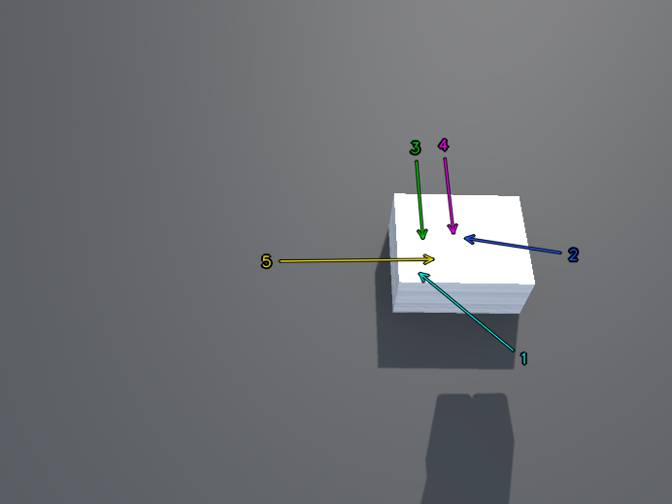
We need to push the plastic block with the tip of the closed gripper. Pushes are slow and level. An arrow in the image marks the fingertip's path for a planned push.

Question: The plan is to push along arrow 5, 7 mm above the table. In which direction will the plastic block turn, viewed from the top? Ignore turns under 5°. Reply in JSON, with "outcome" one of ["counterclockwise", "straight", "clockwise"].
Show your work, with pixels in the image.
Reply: The push goes from (280, 261) to (432, 259).
In the image, it goes mostly right.
The center of mass is at (456, 253). Projected to the push's height, it's at (454, 259).
The push's line passes through the center of mass.
Pushing right, through the center of mass, slides it with almost no turn.
Answer: {"outcome": "straight"}
